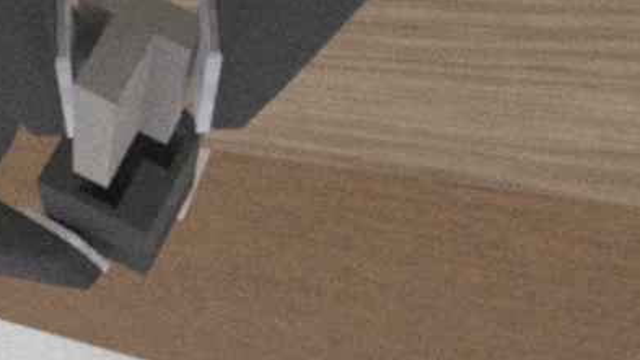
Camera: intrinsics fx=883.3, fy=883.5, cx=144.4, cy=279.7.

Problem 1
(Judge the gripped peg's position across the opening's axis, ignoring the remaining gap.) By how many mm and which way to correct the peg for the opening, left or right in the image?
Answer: 1.1 mm right

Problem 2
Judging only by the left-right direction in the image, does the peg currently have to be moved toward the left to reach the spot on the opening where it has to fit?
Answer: No

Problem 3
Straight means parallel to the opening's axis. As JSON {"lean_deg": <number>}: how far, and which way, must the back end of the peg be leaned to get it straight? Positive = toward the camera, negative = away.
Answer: {"lean_deg": -3.0}

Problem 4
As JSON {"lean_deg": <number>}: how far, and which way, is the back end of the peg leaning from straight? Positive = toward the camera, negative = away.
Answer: {"lean_deg": 3.0}

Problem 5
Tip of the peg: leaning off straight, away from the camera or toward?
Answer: Away

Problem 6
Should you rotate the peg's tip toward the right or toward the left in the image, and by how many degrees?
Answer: Toward the right, 3.9°

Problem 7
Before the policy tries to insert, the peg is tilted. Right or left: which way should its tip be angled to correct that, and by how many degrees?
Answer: Right, 3.9 degrees

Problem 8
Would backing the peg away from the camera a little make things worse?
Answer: No

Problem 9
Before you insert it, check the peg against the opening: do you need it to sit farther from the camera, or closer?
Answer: Farther
